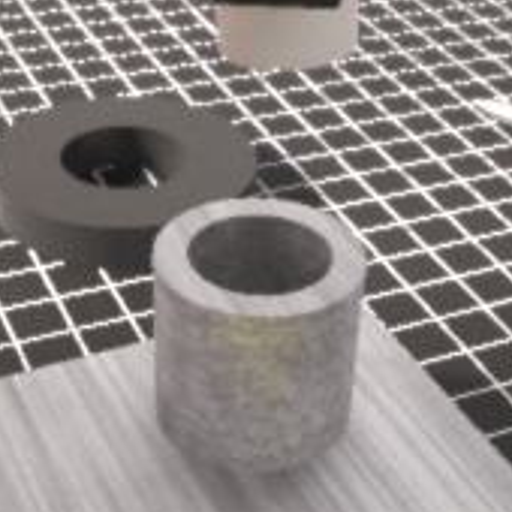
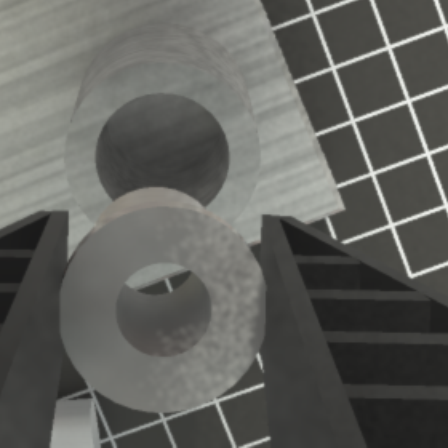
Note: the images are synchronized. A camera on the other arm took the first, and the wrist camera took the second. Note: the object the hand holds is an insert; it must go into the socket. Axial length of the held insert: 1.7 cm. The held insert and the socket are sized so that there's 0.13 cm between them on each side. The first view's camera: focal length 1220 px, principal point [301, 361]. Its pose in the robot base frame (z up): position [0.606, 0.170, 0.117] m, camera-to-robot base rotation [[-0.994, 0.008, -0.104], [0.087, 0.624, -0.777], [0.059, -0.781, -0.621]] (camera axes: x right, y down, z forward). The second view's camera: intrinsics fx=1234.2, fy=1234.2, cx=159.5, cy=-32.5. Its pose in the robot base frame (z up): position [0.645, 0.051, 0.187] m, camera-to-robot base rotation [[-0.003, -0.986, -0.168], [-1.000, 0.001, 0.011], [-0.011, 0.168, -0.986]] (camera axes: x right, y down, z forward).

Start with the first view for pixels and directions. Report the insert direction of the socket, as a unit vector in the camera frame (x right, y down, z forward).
[-0.06, 0.78, 0.62]
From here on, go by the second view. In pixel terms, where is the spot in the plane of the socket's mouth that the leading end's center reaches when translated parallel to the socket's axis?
[158, 172]
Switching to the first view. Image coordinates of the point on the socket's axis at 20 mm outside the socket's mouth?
[267, 94]
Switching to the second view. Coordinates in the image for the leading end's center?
[154, 253]
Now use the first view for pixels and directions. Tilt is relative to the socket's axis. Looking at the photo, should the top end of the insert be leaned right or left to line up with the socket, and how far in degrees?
Right, 6°
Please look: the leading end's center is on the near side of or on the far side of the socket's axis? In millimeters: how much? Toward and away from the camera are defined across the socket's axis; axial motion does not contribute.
near side, 0.4 mm
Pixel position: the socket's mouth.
[260, 253]
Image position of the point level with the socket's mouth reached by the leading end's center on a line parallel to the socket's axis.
[276, 256]
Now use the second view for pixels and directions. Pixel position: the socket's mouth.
[162, 158]
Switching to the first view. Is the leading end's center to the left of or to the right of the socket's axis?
right
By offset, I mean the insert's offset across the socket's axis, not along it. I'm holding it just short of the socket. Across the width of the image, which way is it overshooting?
To the right.
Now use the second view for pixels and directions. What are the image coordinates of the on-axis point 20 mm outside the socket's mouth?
[160, 216]
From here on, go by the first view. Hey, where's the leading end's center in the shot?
[288, 44]
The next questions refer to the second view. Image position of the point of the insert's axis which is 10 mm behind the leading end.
[159, 285]
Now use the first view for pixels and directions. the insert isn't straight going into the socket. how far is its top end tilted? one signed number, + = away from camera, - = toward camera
+3°
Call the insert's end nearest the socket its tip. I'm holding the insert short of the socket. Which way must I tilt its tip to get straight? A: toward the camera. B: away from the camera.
B
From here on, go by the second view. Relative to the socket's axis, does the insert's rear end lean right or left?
right
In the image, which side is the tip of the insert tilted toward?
Left
